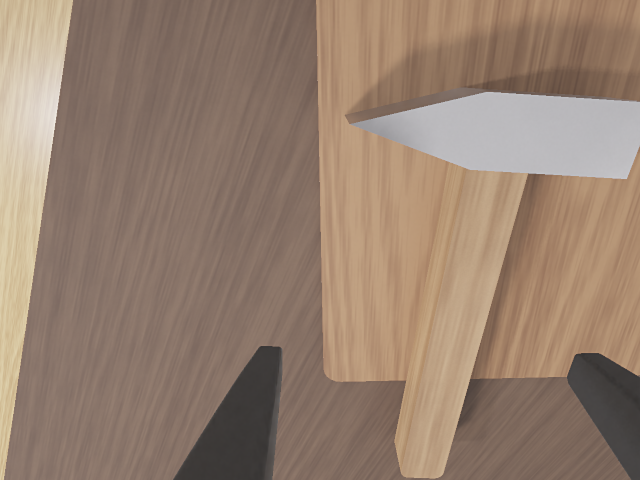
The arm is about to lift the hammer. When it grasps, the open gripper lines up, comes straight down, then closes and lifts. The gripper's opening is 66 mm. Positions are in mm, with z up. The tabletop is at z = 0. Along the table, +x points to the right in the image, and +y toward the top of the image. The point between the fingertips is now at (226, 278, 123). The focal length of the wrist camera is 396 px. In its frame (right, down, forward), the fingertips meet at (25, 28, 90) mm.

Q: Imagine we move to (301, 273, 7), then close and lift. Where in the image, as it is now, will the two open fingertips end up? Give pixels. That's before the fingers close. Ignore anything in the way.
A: (450, 208) and (579, 212)

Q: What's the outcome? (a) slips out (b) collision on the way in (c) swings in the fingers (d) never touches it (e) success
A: b
